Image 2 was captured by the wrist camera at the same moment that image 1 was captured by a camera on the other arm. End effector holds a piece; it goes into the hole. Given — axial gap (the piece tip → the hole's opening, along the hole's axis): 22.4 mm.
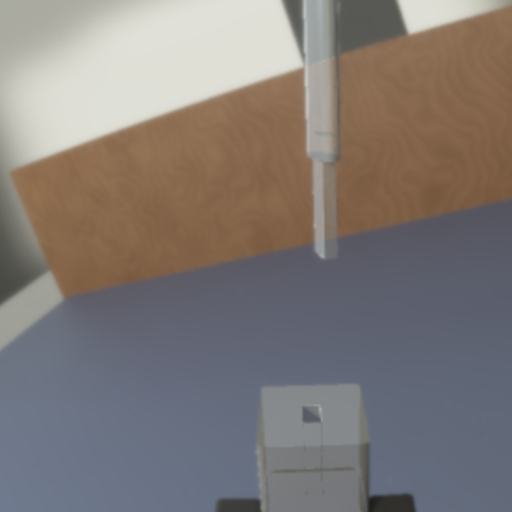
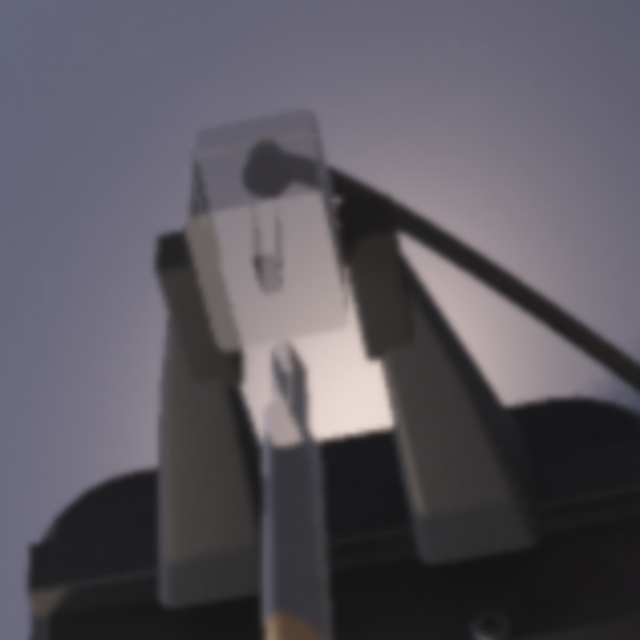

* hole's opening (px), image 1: (311, 413)
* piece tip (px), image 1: (326, 254)
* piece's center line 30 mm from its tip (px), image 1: (321, 24)
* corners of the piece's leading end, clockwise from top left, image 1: (314, 250), (328, 249), (338, 257), (324, 259)
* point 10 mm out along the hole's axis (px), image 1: (309, 349)
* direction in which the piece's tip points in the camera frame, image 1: [0.02, 0.96, 0.27]
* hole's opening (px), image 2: (268, 274)
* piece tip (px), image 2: (289, 357)
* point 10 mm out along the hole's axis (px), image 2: (269, 321)
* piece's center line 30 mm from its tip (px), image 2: (296, 557)
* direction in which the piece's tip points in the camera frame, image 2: [-0.03, -0.49, 0.87]
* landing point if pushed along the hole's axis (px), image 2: (285, 246)
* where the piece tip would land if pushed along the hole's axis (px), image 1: (328, 402)
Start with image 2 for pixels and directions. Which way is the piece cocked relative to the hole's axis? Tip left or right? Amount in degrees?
0.0 degrees
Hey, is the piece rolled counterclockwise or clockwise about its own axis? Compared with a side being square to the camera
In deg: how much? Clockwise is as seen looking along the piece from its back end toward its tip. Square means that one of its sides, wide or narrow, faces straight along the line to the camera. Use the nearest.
Hard to tell from this view: somewhere between 3.0 degrees counterclockwise and 31.0 degrees counterclockwise. A closer look or another angle would help.
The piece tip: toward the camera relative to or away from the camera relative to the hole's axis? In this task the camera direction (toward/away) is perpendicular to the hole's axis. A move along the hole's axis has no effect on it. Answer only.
toward
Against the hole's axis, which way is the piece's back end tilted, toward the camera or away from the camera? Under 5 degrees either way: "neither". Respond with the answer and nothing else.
neither
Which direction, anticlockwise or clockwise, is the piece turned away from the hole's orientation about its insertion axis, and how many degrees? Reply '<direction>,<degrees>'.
anticlockwise,16.1
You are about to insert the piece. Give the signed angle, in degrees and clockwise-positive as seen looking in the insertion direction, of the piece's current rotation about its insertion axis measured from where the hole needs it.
-16.1°
